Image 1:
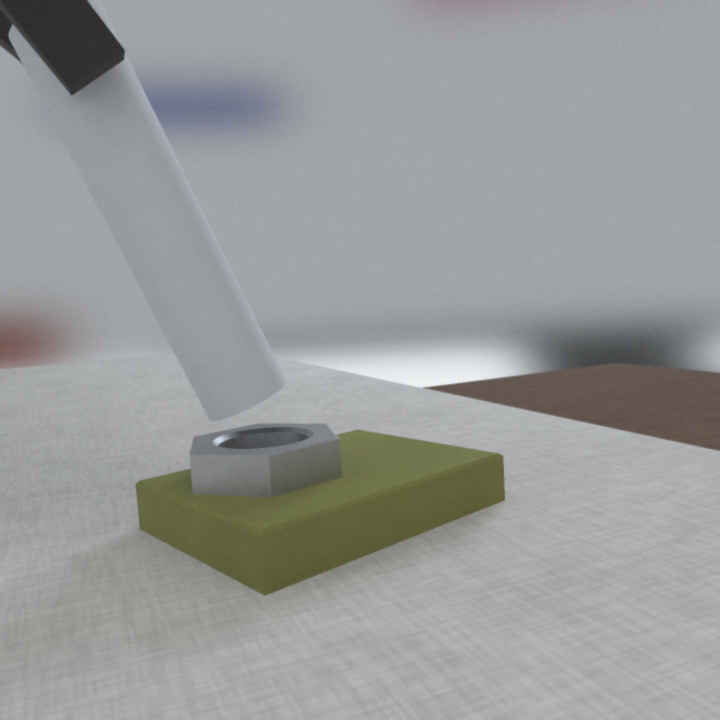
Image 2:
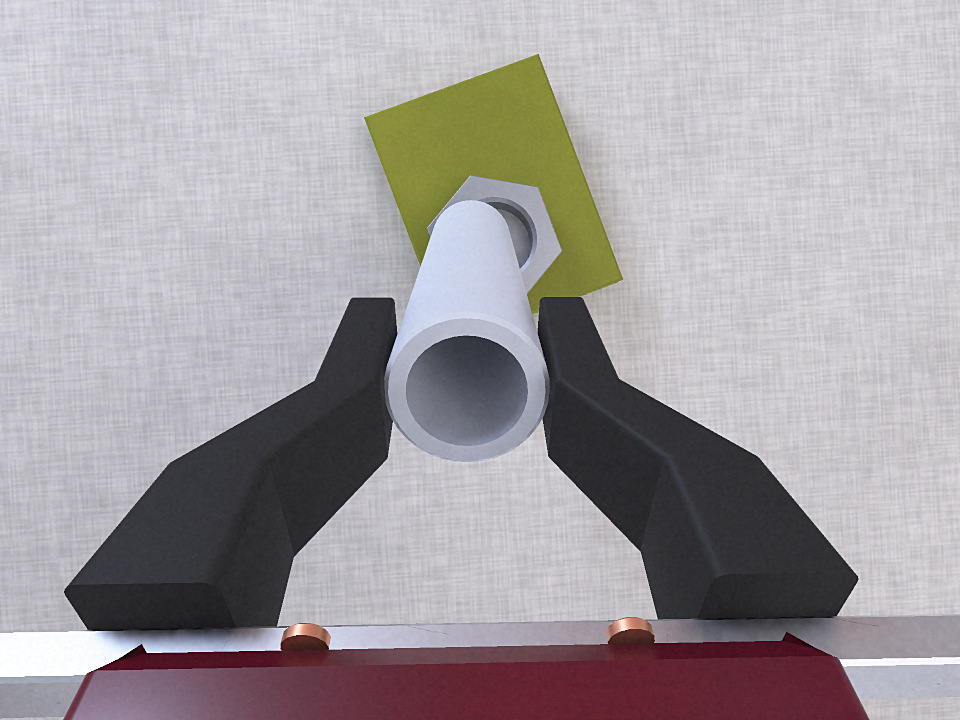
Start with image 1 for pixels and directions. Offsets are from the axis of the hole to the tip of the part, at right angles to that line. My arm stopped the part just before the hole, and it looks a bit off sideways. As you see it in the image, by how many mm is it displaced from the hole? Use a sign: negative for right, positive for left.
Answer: +4.2 mm
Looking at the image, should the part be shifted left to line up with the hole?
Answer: No
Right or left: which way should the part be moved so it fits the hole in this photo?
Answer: right
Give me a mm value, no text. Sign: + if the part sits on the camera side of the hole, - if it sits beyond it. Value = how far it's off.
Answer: -8.7
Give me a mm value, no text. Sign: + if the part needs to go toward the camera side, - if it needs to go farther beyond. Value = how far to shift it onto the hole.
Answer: 8.7
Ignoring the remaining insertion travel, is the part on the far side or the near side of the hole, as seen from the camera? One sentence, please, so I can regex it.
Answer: It is on the far side.
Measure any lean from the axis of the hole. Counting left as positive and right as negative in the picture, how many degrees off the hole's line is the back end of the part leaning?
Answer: 21.7°
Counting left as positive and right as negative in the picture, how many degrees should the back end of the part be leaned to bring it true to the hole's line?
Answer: -21.7°
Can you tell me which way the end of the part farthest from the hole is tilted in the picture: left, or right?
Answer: Left
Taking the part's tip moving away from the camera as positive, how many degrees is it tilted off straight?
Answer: 3.8°
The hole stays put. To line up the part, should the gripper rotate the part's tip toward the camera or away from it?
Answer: Rotate the tip 3.8° toward the camera.
